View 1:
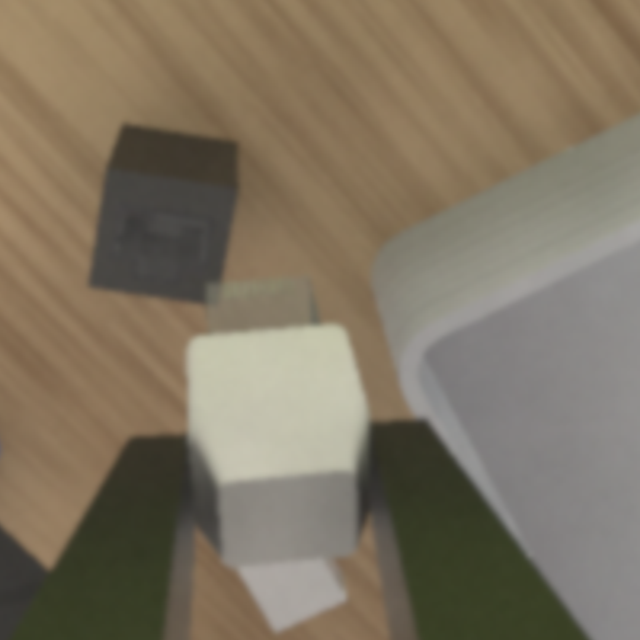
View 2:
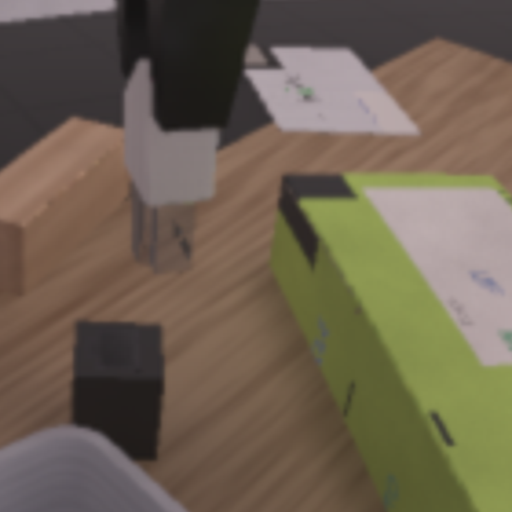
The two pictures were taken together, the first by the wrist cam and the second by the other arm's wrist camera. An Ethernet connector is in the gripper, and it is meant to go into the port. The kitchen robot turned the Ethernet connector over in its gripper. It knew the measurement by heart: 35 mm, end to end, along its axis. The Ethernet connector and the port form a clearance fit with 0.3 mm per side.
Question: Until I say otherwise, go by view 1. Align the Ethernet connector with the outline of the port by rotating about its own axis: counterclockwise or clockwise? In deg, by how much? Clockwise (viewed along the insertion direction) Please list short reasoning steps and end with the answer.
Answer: Across its tip, its midline runs from (207, 309) to (309, 300)
Matched to the port, that would run from (207, 298) to (309, 311)
So it's rolled about 13° counterclockwise
Answer: 13 degrees clockwise

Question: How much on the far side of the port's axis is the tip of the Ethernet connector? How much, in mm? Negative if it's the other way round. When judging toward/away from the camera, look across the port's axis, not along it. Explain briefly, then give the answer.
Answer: View 1: tip at (258, 304), port at (162, 238)
View 2: tip at (164, 254), port at (118, 348)
Let g be the gap along the axis, d the offset away from view 1's camera, and s the offset to the right in view 1
s ≈ 12.5 mm
In view 1 it looks 5.6 mm out along the axis: 0.39 g + 0.92 d - 0.1 s = 5.6
In view 2 it looks 17.0 mm out along the axis: 0.8 g - 0.09 d - 0.59 s = 17.0
Solving: g = 29.9 mm, d = -5.2 mm
Answer: -5.2

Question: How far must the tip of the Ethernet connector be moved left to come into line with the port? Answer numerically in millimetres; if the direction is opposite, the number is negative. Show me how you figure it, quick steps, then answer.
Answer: Tip at (258, 304), port at (162, 238)
Gap along the axis ≈ 29.9 mm
Pushed straight in, it lands at (254, 208)
Its miss has a component of 89.5 px right
Scale that way ≈ 7.14 px/mm
Offset = 89.5 / 7.14 = 12.5 mm
Answer: 12.5

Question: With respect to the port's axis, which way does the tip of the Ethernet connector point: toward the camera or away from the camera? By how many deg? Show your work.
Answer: Tip at (258, 304)
30 mm back along its center line: (283, 478)
If it were straight, that would be at (266, 464)
The difference has a component of 14.1 px away from the camera
At about 10.37 px/mm, that's 14.1 / 10.37 = 1.4 mm
Its back end leans asin(1.4 / 30) = 3° that way, so its tip points toward the camera
Answer: 3 degrees toward

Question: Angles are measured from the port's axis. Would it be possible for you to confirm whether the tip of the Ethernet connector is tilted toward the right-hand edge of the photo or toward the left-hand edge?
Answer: It is tilted toward the left-hand edge.

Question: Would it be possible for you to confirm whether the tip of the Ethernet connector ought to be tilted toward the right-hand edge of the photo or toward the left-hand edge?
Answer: It ought to be tilted toward the right-hand edge.
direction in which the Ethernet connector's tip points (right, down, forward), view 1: [-0.10, -0.28, 0.96]
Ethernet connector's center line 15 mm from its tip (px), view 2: (167, 181)
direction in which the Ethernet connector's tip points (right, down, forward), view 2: [0.02, 0.76, 0.65]
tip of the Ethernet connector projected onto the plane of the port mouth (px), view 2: (152, 387)
